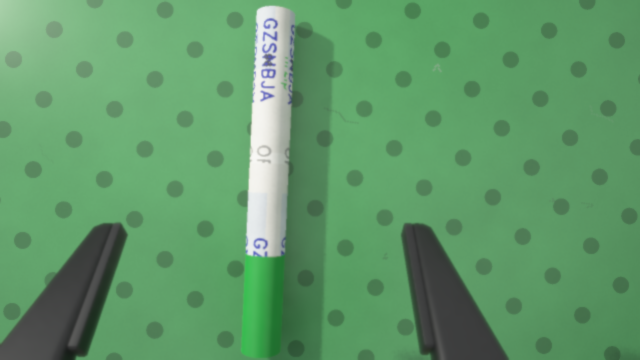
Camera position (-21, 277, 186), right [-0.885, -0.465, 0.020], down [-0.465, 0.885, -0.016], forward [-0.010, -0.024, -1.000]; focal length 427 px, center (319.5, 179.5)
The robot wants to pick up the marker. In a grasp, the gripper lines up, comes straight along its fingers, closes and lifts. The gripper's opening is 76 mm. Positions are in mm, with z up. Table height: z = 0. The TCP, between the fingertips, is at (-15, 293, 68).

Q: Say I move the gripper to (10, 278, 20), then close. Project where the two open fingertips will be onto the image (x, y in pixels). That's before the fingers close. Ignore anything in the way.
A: (140, 152) and (336, 153)

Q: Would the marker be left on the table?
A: Yes
